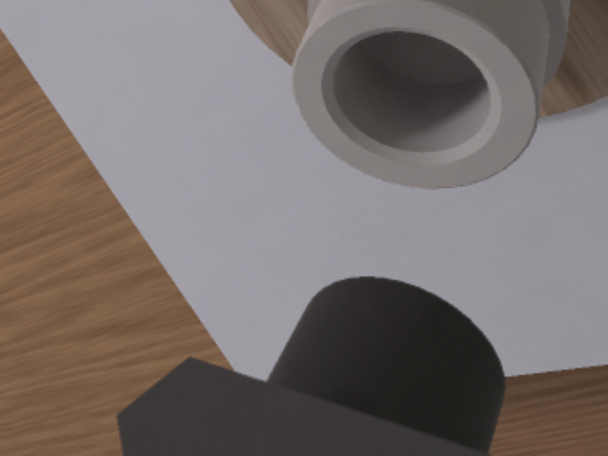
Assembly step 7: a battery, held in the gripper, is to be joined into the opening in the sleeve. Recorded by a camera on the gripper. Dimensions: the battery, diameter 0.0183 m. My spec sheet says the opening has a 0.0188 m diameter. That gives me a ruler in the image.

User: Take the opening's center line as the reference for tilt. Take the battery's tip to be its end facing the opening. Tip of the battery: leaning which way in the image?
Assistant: Right
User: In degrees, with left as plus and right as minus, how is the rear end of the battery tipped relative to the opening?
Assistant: +5.2°
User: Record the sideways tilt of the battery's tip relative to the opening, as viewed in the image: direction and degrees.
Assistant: Right, 5.2°
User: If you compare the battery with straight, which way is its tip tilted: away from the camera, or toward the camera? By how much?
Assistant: Away from the camera, 2.9 degrees
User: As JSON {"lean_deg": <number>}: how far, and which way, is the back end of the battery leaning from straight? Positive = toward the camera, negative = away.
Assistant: {"lean_deg": 2.9}
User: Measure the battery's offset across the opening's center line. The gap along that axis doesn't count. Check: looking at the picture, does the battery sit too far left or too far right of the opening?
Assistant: Too far right
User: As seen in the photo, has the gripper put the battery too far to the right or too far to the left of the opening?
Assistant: It has put it too far to the right.
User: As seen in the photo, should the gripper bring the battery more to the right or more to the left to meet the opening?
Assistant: It should bring it more to the left.
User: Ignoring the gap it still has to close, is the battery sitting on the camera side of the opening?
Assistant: No
